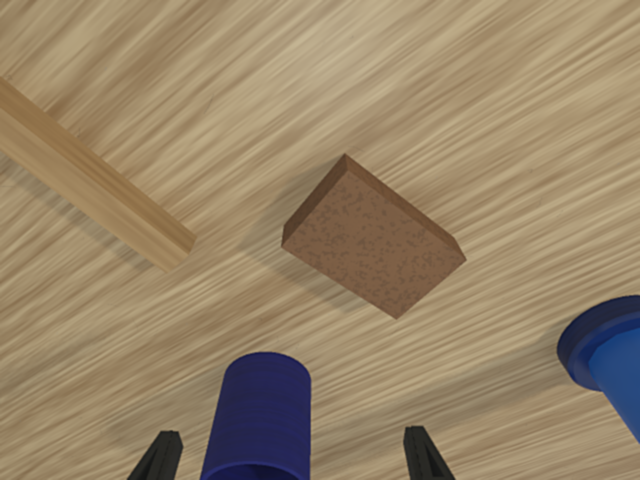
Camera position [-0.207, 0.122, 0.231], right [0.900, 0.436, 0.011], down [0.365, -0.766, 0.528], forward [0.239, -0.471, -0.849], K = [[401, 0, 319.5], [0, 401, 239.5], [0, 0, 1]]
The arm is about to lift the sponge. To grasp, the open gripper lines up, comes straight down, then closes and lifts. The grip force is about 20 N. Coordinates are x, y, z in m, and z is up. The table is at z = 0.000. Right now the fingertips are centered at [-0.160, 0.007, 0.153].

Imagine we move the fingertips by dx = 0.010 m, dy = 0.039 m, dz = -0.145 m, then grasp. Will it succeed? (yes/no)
no

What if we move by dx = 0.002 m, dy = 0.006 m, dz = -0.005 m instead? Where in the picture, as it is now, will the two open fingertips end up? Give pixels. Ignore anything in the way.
[198, 414] and [416, 410]

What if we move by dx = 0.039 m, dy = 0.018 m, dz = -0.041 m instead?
[312, 345] and [486, 342]

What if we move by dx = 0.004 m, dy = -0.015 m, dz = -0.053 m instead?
[213, 349] and [372, 346]

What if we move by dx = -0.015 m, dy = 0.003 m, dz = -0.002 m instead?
[139, 415] and [366, 411]

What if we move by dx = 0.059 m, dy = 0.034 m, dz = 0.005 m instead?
[393, 443] and [626, 439]

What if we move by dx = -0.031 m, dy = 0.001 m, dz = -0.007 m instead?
[93, 390] and [319, 386]

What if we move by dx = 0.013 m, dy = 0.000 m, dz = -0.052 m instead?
[243, 335] and [407, 332]

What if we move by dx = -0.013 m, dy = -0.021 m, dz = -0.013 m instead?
[141, 427] and [337, 424]
